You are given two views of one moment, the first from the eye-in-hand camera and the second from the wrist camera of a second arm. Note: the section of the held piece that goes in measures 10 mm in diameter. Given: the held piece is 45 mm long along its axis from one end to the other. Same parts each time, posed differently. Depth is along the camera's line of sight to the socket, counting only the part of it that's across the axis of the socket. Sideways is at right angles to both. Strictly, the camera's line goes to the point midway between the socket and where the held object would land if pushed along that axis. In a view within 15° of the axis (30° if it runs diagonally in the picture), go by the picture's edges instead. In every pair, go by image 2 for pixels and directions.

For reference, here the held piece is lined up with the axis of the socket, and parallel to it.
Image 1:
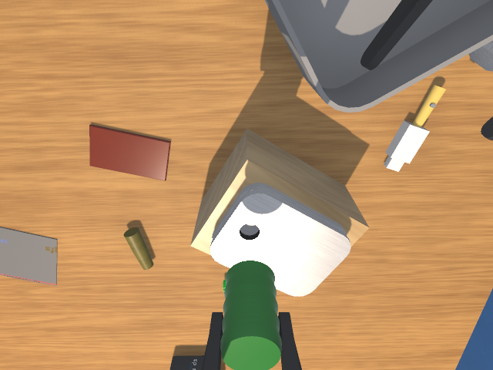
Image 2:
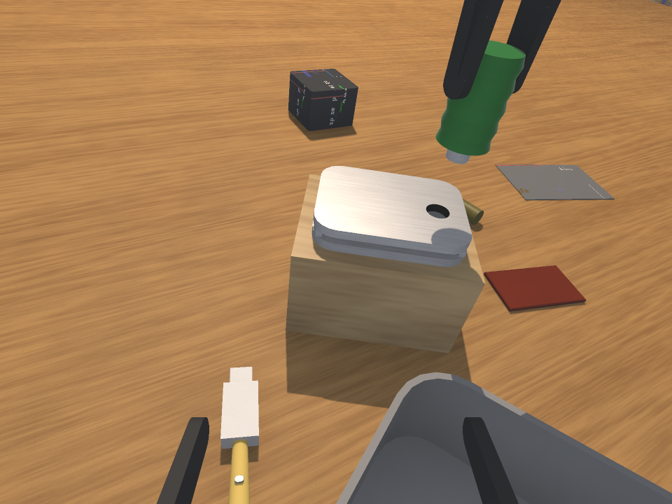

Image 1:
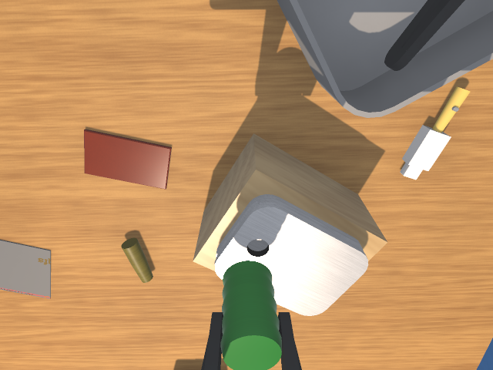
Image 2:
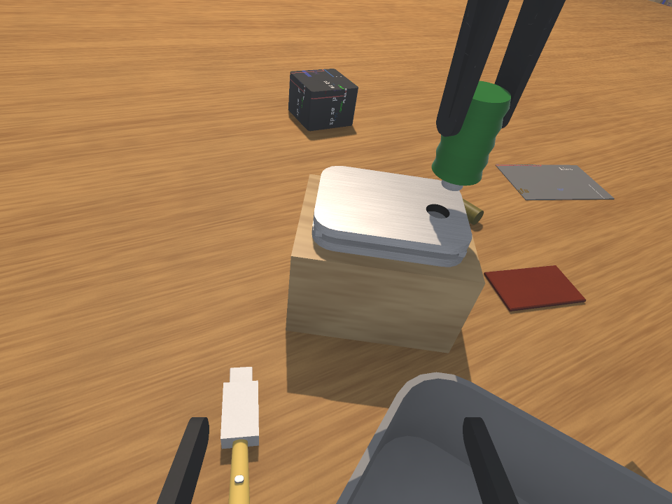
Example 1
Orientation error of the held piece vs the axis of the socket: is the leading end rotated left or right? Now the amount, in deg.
Right, 1.1 deg
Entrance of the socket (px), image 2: (437, 211)
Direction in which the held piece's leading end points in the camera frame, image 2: [-0.08, 0.72, 0.69]

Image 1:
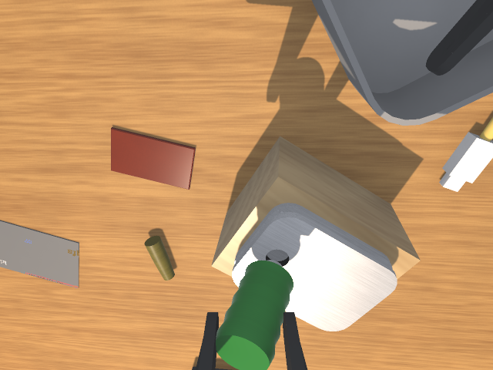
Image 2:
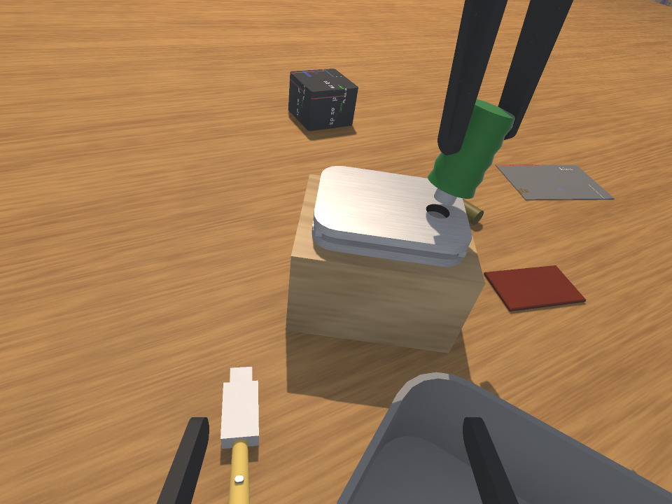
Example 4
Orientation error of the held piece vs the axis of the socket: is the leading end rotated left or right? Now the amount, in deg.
Left, 6.9 deg
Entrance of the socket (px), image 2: (437, 211)
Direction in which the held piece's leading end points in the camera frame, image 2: [-0.29, 0.79, 0.54]
